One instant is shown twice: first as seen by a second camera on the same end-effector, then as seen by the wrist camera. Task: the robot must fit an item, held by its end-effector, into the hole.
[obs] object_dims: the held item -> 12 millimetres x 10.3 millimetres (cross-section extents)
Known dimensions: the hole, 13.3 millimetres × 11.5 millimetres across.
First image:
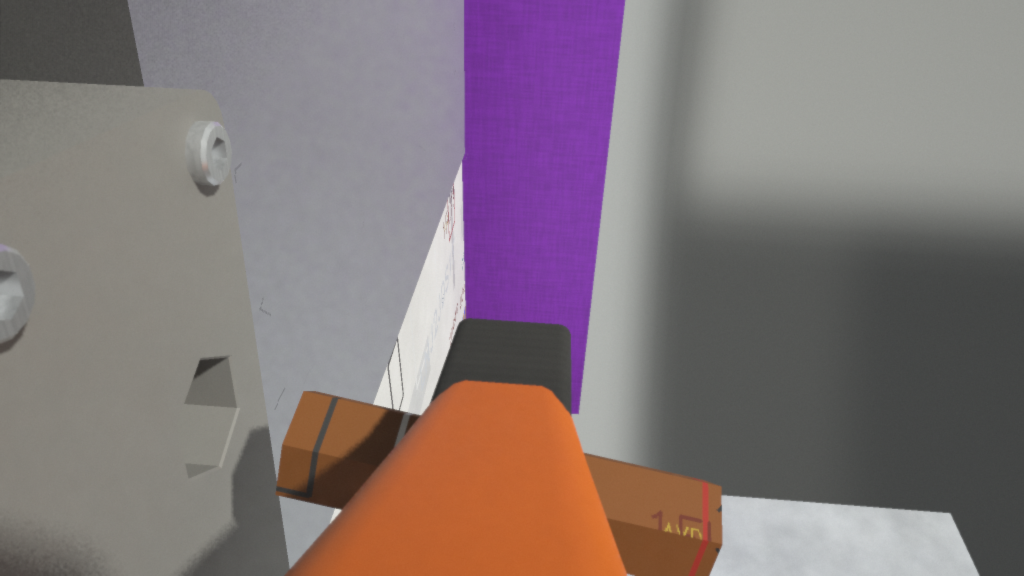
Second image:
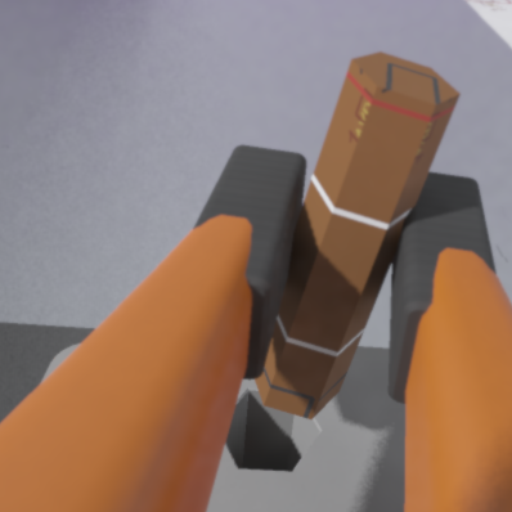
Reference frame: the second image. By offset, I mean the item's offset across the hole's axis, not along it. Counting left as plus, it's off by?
-2.5 mm
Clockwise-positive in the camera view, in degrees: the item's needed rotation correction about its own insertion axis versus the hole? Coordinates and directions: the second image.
-6°
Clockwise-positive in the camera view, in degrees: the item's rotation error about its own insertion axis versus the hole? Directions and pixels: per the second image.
6°
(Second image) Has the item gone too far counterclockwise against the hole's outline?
No
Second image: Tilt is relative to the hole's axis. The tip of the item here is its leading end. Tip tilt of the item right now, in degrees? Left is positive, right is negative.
+11°
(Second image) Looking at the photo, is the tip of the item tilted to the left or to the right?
To the left.
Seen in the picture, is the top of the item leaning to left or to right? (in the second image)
right
